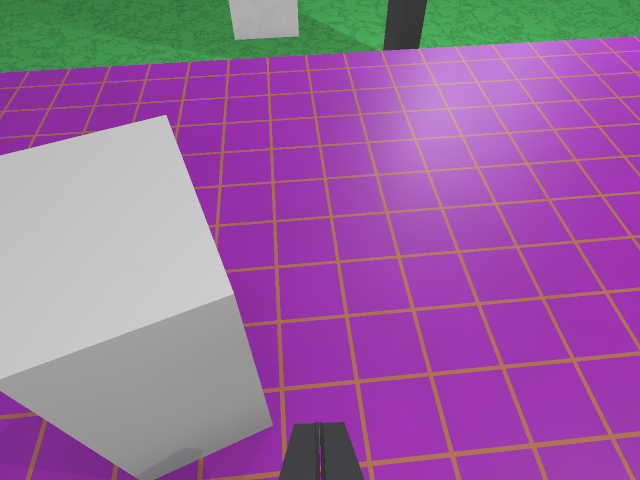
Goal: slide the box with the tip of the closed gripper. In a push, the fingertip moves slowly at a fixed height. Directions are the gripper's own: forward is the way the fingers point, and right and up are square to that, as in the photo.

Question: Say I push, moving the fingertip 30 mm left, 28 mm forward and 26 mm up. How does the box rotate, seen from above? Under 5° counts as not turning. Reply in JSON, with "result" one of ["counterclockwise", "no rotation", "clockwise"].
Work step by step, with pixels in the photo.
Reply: The push goes from (319, 439) to (222, 315).
In the photo, it goes mostly up.
The center of mass is at (155, 309). Projected to the push's height, it's at (145, 293).
The push's line passes right of the center of mass.
Pushing up, right of the center of mass, turns it counterclockwise.
Answer: {"result": "counterclockwise"}
